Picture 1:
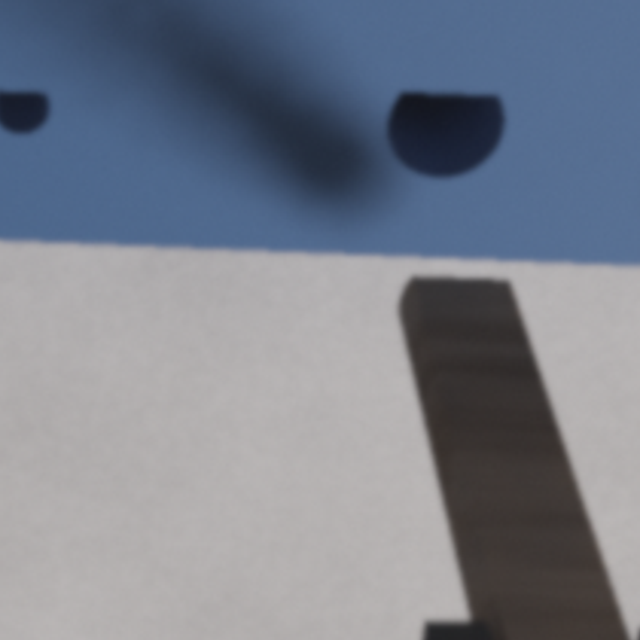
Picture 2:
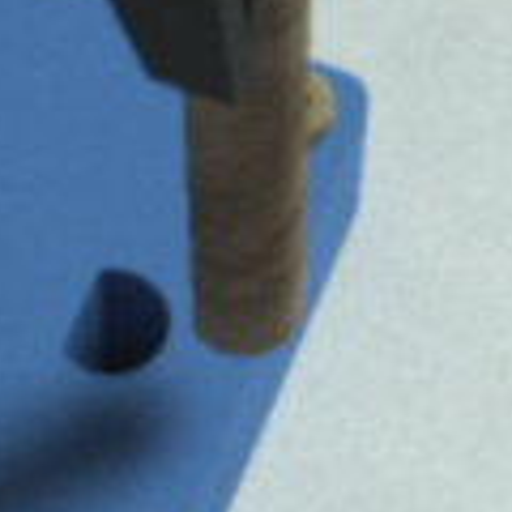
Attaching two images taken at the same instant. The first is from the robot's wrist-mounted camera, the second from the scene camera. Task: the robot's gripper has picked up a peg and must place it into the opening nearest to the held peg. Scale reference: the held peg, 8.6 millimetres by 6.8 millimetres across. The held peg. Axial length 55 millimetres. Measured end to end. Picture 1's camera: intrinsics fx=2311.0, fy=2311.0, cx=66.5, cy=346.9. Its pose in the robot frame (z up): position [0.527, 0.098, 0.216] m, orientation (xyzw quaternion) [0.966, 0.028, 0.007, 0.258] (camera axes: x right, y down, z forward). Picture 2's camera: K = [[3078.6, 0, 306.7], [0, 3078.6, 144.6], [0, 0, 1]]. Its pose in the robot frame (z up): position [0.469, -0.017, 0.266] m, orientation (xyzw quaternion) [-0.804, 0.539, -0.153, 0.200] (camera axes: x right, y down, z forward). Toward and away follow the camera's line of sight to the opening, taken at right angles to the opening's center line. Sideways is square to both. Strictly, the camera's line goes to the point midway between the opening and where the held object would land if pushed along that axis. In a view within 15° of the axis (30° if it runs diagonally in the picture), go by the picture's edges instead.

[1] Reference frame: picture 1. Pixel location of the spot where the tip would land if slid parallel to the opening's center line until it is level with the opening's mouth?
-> [438, 245]

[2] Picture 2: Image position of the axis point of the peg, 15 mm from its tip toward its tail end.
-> [242, 208]

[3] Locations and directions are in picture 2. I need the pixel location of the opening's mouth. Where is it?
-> [111, 321]

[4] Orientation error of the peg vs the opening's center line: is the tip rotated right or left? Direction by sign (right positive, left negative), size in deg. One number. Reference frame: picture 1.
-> 0

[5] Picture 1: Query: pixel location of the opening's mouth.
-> [445, 124]

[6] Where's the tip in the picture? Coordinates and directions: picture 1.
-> [455, 303]

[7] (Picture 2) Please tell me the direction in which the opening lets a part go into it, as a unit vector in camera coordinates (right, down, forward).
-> [-0.03, 0.49, 0.87]

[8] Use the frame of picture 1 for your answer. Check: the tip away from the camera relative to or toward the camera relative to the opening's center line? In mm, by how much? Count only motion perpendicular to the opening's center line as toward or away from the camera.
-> 9.6 mm away

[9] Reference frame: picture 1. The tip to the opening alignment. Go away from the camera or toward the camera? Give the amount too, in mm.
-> 9.6 mm toward

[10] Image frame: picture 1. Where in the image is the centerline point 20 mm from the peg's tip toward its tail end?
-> [496, 446]

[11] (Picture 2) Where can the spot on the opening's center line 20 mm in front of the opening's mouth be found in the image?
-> [104, 195]

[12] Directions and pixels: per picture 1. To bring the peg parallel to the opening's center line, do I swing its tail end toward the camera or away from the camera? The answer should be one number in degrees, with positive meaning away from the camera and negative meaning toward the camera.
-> 1

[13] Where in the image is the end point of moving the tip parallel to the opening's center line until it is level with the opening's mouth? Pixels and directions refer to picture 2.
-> [241, 360]

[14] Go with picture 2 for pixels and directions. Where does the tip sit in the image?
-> [243, 305]
